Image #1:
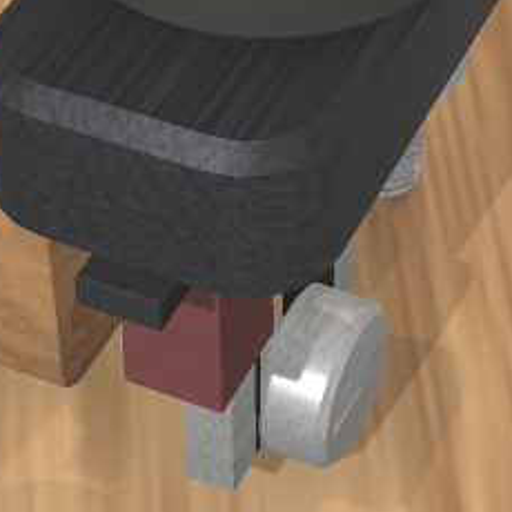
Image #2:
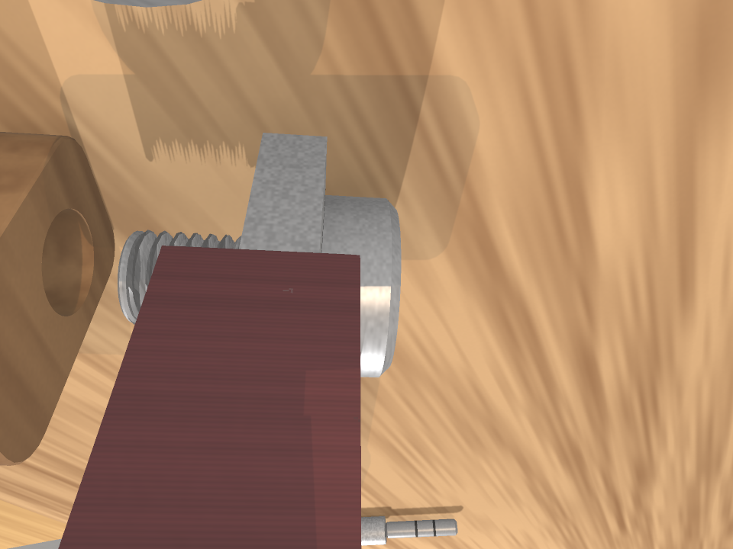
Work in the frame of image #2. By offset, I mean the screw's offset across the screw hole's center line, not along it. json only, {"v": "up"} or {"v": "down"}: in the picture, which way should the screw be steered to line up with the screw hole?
{"v": "up"}

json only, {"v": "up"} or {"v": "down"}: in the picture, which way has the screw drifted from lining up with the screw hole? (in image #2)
{"v": "down"}

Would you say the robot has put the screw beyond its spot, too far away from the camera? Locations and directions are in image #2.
Yes

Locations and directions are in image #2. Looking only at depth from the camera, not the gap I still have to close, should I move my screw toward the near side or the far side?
Toward the near side.

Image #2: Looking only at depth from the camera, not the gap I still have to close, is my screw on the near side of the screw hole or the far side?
It's on the far side.
